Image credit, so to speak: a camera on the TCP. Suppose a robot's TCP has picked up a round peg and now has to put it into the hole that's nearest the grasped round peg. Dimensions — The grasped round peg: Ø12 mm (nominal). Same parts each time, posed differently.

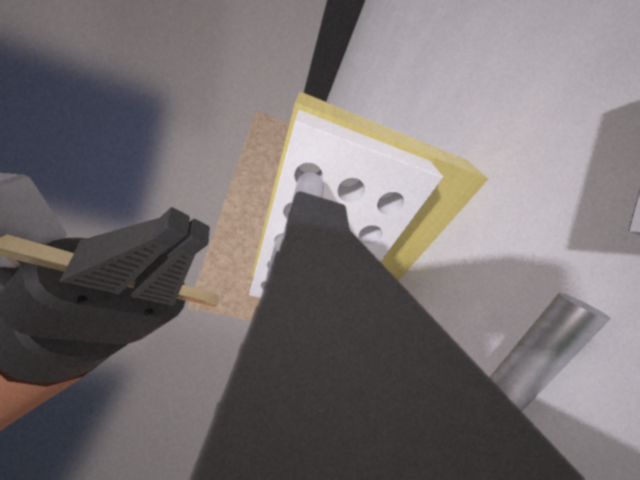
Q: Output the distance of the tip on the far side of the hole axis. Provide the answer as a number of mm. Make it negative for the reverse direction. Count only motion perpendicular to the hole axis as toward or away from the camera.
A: 2.0
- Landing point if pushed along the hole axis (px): (310, 180)

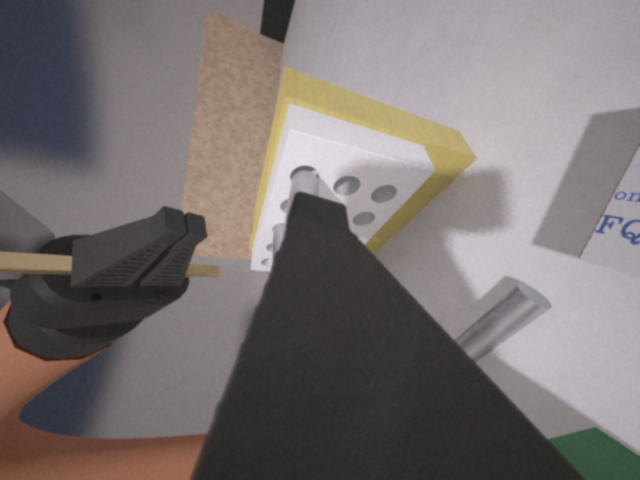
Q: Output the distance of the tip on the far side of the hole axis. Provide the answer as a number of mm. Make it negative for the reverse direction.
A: 0.0
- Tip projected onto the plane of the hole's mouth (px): (304, 177)
